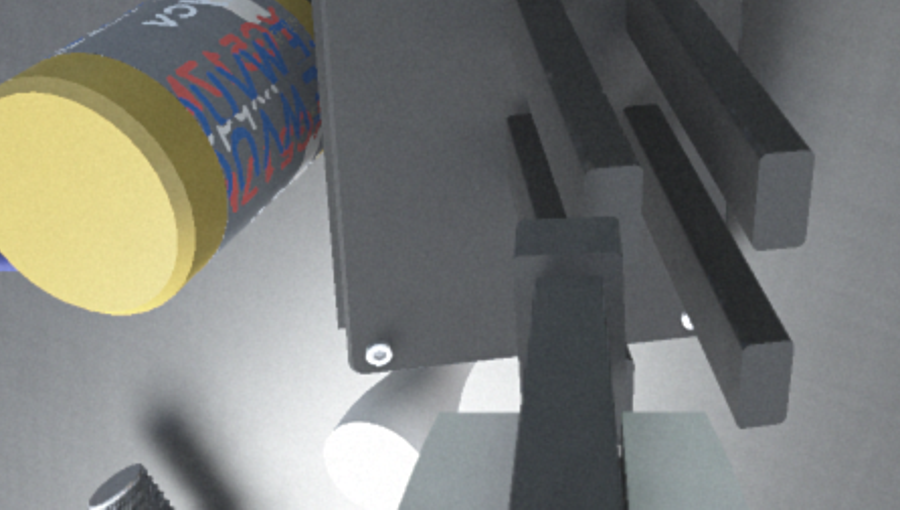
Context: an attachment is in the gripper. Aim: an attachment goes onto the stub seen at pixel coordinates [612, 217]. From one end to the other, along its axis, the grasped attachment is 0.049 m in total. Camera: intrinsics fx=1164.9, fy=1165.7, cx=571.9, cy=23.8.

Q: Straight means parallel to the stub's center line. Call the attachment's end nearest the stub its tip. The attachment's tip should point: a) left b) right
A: a

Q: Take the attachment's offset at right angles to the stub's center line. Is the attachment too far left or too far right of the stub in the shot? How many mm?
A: Left, 6.8 mm

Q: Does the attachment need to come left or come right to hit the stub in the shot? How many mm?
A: Right, 6.8 mm

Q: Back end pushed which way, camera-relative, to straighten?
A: Away from the camera.

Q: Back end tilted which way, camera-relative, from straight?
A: Toward the camera.

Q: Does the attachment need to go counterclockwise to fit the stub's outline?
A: No

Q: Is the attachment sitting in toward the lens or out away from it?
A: out
